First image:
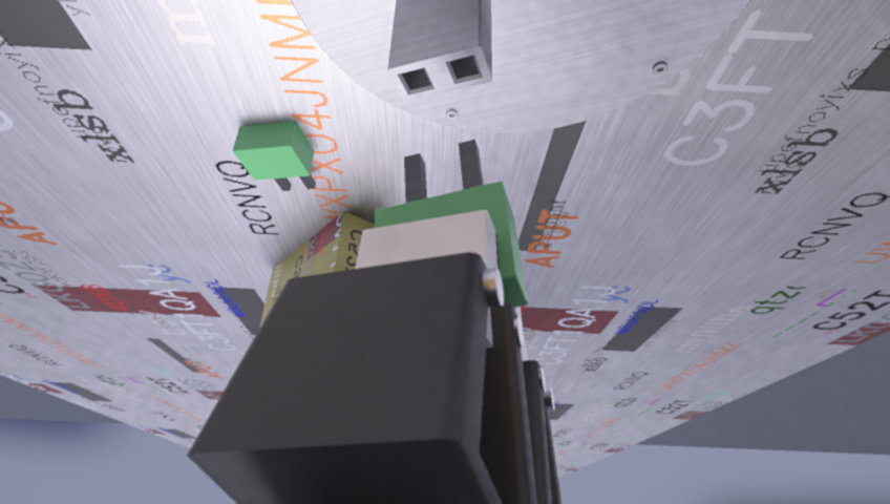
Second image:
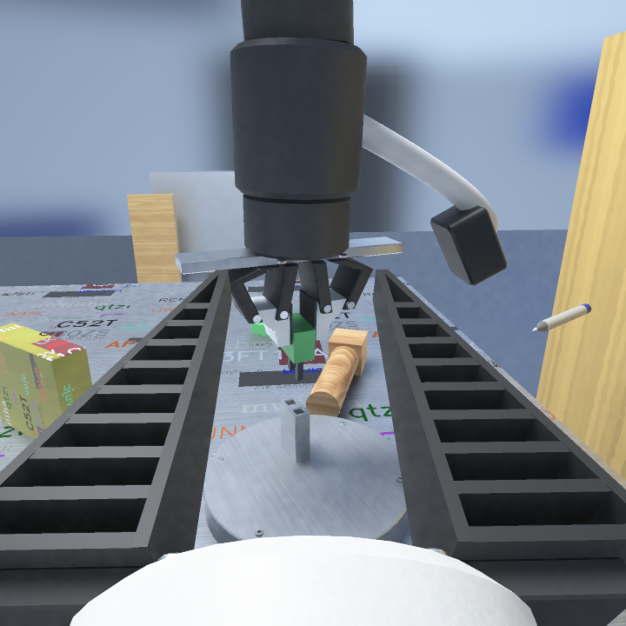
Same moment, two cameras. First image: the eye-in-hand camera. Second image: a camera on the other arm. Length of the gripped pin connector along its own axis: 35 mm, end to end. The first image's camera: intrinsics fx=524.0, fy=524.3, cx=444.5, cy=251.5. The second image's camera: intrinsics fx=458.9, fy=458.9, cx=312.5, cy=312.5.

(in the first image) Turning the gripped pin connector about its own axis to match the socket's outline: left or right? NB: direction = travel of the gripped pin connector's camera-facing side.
Left

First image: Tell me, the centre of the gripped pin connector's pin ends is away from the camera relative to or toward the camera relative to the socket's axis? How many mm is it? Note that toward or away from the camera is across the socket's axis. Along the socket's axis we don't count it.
0.4 mm toward

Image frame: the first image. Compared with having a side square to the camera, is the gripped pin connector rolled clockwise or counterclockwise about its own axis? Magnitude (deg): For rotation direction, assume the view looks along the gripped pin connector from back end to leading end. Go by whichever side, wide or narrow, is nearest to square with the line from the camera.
13.7° counterclockwise

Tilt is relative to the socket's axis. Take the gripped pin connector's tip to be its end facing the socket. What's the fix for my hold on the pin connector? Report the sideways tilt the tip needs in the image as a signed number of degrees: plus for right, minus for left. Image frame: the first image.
5.7°

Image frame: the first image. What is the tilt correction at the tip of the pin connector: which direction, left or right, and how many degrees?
Right, 5.7°

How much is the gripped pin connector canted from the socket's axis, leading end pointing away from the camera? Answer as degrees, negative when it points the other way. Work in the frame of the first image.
1.5

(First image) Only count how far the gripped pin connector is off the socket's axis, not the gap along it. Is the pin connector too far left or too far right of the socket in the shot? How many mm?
Right, 1.2 mm

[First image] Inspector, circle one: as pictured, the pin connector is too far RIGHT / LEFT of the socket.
Right
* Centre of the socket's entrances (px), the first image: (440, 75)
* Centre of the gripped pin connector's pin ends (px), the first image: (441, 153)
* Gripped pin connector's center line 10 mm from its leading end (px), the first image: (444, 191)
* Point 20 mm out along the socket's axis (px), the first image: (436, 142)
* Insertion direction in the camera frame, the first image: [0.03, -0.88, 0.48]
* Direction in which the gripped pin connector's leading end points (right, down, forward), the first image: [-0.07, -0.86, 0.50]
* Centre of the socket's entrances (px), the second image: (294, 406)
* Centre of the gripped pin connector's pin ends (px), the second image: (295, 373)
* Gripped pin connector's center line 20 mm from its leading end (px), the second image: (296, 344)
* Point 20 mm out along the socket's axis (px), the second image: (294, 377)
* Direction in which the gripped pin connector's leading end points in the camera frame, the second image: [-0.04, 0.91, 0.42]
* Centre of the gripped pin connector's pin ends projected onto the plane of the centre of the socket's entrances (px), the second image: (295, 407)
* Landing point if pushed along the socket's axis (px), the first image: (445, 74)
